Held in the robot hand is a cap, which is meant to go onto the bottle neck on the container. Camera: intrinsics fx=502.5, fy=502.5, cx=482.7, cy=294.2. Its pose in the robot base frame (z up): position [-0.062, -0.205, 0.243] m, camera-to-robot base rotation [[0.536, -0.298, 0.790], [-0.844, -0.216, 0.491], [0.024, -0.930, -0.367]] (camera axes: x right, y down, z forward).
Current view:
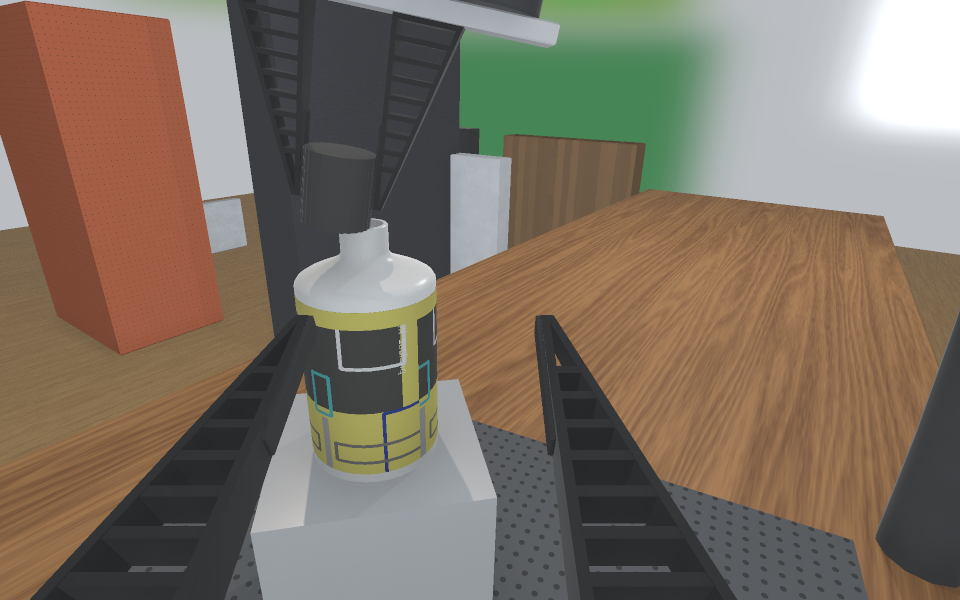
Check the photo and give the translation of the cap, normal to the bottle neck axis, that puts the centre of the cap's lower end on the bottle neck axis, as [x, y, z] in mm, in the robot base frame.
[11.0, -2.3, 0.0]
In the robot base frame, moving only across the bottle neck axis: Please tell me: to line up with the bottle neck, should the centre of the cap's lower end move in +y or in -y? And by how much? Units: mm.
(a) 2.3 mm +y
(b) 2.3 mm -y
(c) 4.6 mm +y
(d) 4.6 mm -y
b
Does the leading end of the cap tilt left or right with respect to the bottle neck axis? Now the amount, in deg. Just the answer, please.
Left, 9°
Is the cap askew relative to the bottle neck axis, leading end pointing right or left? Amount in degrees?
Left, 9°
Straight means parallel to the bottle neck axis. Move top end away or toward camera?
away
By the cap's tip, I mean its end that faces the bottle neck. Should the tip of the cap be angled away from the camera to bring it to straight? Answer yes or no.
no
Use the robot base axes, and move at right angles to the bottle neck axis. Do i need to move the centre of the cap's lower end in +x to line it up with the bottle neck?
Yes
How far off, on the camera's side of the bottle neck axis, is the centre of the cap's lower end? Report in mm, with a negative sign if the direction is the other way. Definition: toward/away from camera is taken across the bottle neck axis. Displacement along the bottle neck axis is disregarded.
5.8
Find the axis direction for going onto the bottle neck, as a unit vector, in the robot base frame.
[0.00, 0.00, -1.00]
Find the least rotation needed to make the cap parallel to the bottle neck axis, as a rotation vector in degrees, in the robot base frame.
[-10, -3, 0]
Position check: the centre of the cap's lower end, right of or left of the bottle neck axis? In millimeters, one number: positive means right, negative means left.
-9.6
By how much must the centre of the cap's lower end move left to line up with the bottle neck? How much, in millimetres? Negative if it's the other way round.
-9.6
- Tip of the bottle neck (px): (363, 223)
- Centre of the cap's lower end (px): (335, 222)
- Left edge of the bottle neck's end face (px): (338, 224)
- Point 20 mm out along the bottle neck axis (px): (359, 168)
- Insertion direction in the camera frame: [-0.02, 0.93, 0.37]
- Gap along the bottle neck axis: 2.2 mm
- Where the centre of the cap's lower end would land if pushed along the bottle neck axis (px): (336, 228)
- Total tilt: 10°
